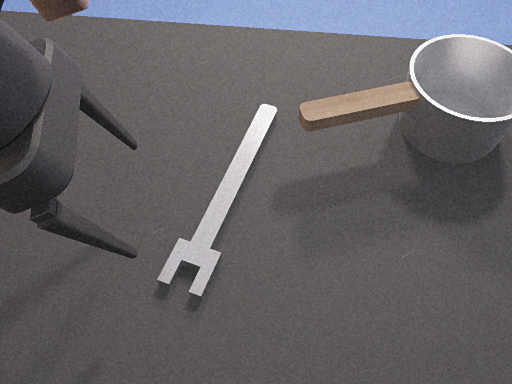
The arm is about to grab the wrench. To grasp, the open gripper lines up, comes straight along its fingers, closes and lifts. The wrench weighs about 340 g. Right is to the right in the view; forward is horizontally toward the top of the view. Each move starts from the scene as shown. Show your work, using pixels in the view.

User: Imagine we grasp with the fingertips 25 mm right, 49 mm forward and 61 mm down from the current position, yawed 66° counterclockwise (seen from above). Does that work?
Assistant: Open fingertips: (138, 176) and (230, 199)
Their height above the table: 0 mm
Way in: a finger hits the wrench at (228, 199).
Answer: No

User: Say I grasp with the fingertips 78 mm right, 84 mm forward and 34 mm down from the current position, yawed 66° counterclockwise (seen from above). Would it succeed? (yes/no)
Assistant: Open fingertips: (193, 128) and (288, 150)
Their height above the table: 27 mm
Way in: clear.
Between the pads: nothing. They close 17 mm short of it.
Answer: no
